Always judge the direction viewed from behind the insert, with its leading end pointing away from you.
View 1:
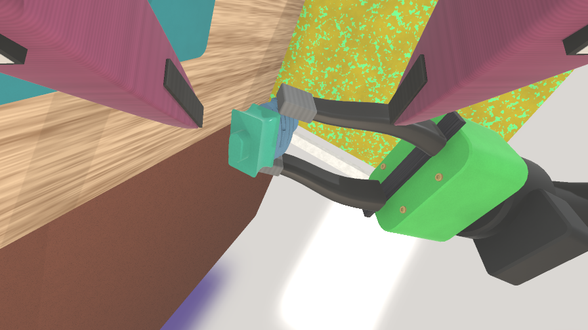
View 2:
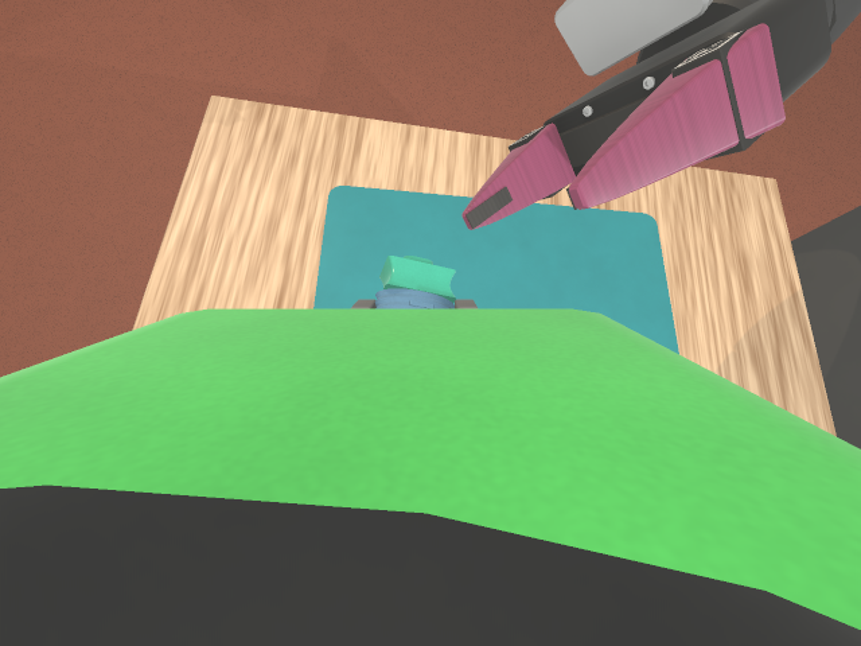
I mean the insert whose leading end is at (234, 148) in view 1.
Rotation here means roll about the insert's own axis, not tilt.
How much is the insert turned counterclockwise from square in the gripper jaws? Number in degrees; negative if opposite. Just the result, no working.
-19.1
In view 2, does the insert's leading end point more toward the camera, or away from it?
Away
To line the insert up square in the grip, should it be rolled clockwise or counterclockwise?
Counterclockwise
